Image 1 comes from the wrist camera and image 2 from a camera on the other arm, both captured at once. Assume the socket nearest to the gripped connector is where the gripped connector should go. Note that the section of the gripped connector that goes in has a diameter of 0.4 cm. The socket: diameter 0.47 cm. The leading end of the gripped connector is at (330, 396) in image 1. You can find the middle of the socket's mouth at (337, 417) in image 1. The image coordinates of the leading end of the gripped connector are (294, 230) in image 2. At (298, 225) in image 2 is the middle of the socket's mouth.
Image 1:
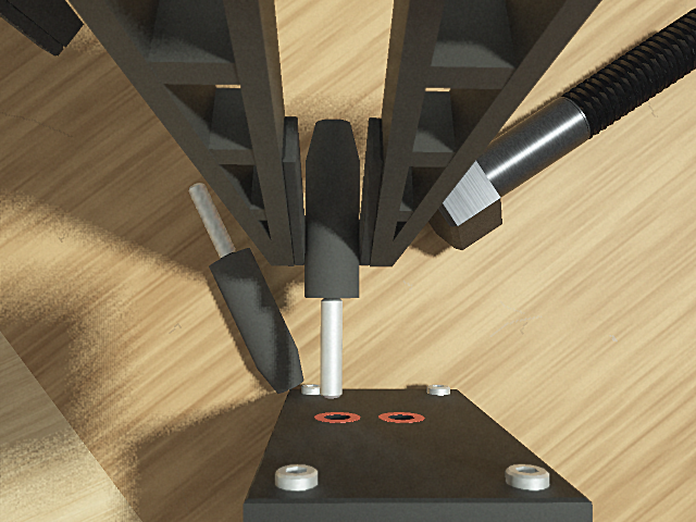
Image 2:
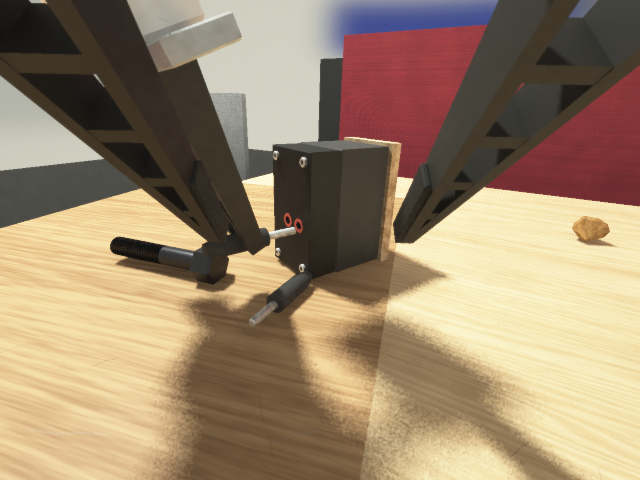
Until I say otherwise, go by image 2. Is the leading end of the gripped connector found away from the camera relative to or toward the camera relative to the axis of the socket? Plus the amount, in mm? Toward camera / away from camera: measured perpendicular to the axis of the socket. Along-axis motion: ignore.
toward, 0.4 mm
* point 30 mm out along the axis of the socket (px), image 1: (338, 249)
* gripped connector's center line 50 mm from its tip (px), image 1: (333, 124)
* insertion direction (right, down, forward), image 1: [-0.01, 1.00, -0.04]
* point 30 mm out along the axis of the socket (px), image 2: (249, 236)
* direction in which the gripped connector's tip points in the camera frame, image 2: [0.80, -0.20, 0.56]
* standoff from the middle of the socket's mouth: 3.3 mm
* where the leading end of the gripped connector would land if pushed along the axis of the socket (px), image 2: (299, 229)
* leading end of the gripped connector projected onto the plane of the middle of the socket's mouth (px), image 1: (330, 415)

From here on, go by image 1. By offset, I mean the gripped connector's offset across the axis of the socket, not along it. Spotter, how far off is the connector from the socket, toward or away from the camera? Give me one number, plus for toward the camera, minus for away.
-1.8 mm

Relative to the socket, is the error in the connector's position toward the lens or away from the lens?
Away from the lens

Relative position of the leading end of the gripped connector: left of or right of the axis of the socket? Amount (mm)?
left, 1.2 mm

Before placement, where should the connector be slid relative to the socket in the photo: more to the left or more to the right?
It should be slid more to the right.
